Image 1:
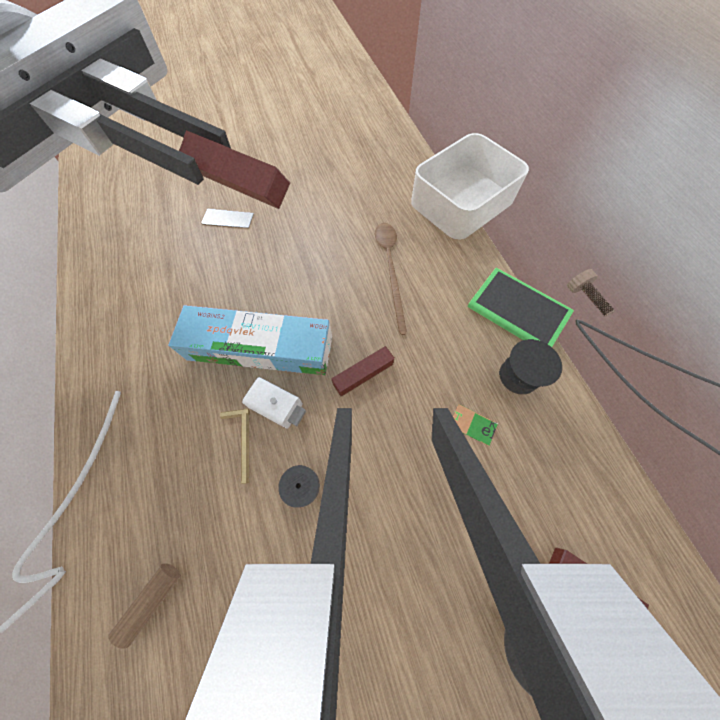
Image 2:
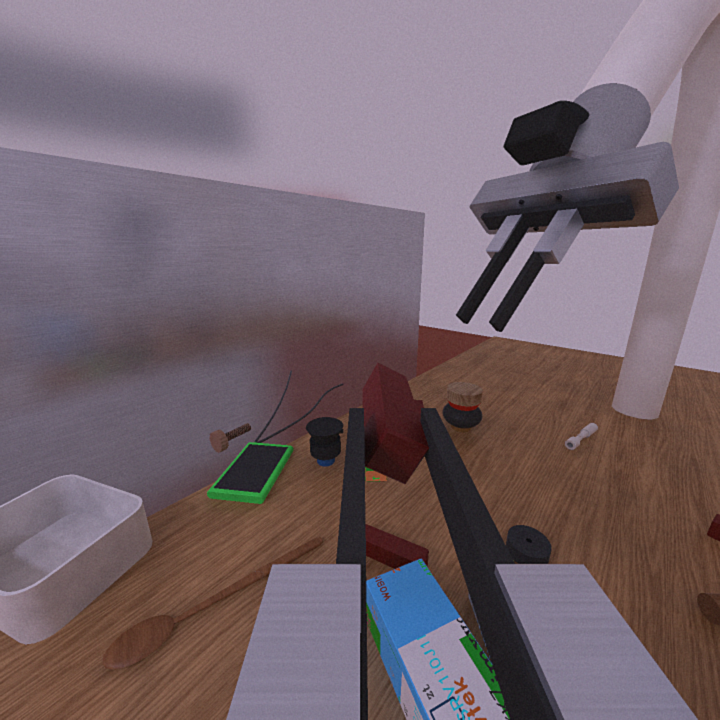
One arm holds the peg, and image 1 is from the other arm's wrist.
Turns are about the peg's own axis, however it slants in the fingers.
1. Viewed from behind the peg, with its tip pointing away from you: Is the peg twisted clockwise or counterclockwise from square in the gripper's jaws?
Clockwise

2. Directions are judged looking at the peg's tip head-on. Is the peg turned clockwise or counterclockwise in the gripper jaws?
Counterclockwise
